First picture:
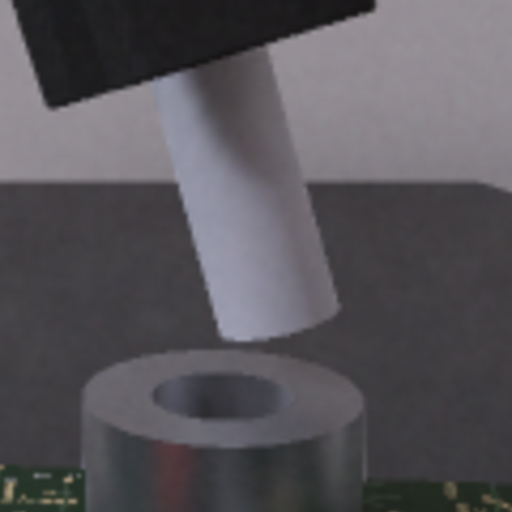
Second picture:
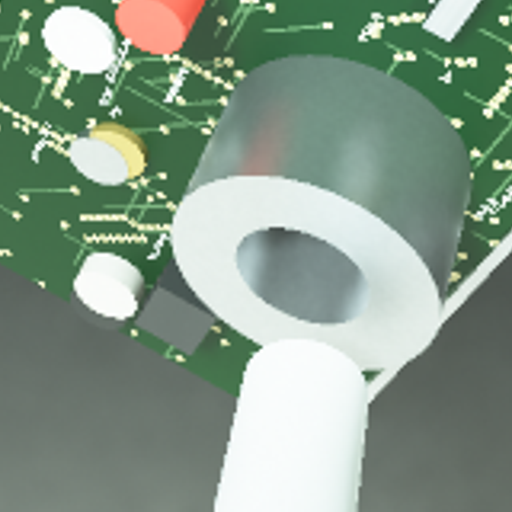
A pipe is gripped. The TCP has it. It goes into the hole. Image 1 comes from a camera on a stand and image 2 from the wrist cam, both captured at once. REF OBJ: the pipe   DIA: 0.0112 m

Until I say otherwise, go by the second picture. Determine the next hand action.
Swing the pipe's back end 6.3° left and 13.4° to the far side, pivoting on its leading end. Move the pipe 0.35 cm left and 0.61 cm to the near side. Then guide it straight in.
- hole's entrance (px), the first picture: (221, 396)
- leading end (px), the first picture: (279, 319)
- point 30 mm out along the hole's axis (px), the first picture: (218, 87)
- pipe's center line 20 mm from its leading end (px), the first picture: (223, 119)
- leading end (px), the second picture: (306, 389)
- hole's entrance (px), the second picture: (301, 277)
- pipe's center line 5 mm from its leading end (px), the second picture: (298, 436)
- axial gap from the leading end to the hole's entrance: 0.61 cm
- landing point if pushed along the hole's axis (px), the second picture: (325, 329)
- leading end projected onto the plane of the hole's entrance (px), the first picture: (279, 380)
